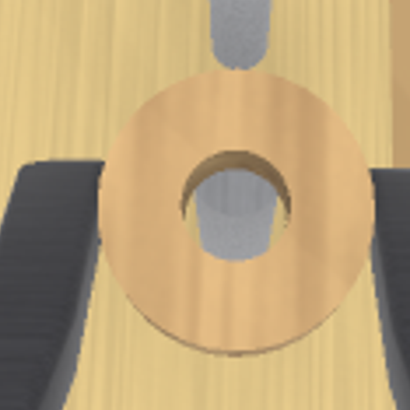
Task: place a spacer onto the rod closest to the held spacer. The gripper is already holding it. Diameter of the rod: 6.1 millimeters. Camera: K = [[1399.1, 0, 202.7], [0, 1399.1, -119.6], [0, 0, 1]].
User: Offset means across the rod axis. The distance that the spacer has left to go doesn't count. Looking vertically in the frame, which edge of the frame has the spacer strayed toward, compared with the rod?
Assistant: The bottom edge
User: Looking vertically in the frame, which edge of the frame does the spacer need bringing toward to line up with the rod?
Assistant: The top edge
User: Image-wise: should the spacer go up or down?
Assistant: Up
